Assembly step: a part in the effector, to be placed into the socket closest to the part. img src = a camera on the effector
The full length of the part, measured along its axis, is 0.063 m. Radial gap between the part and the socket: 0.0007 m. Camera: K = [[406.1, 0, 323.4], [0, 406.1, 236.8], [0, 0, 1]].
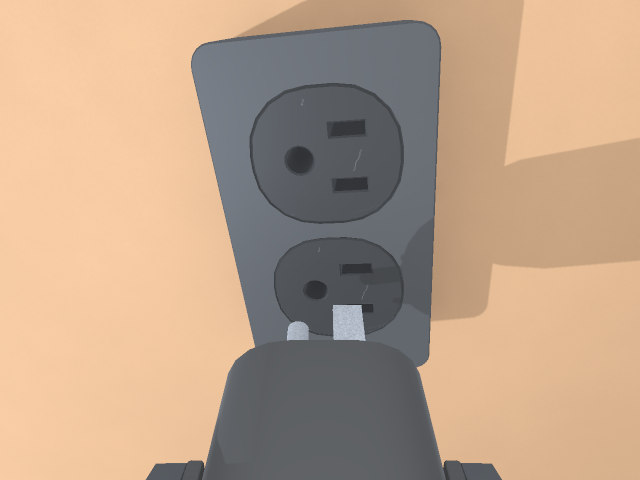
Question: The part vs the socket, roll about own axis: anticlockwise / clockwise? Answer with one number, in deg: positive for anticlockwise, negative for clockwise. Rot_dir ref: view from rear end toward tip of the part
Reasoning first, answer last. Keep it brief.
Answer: Across its tip, its midline runs from [288, 327] to [359, 327]
Matched to the socket, that would run from [288, 329] to [359, 324]
So it's rolled about 6° clockwise
=> -6
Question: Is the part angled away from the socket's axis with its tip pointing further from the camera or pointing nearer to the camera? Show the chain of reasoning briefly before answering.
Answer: If it were straight, the part would be seen about 41° from end-on
It's seen about 44° from end-on
Its rear end leans 44 - 41 = 3° further from the camera, so its tip points nearer to the camera
=> Nearer
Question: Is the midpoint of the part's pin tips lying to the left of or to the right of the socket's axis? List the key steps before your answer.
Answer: Tip at [323, 327], socket at [338, 290]
Gap along the axis ≈ 14.9 mm
Pushed straight in, it lands at [329, 289]
Its miss has a component of 9.0 px to the left
Scale that way ≈ 3.8 px/mm
Offset = 9.0 / 3.8 = 2.4 mm
=> Left
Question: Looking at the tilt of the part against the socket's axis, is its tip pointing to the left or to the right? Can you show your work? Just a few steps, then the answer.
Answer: Tip at [323, 327]
30 mm back along its center line: [323, 455]
If it were straight, that would be at [307, 448]
The difference has a component of 17.5 px to the right
At about 5.97 px/mm, that's 17.5 / 5.97 = 2.9 mm
Its rear end leans asin(2.9 / 30) = 6° that way, so its tip points to the left
=> Left
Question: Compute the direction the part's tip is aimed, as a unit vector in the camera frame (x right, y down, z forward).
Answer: [0.00, -0.53, 0.85]
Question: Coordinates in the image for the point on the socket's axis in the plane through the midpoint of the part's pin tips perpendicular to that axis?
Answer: [334, 328]
